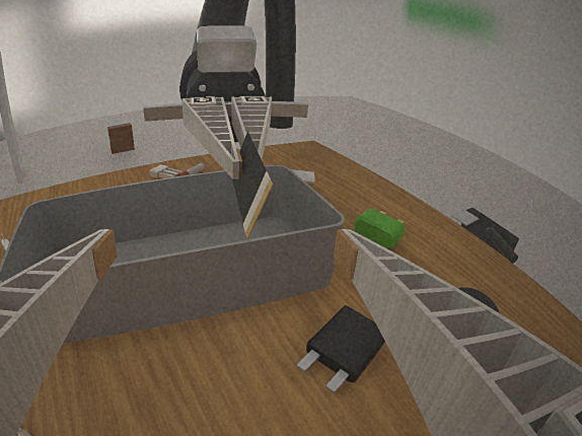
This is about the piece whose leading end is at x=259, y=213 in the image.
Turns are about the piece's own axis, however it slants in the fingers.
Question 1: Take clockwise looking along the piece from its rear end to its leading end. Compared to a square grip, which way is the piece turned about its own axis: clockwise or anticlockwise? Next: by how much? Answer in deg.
18° anticlockwise
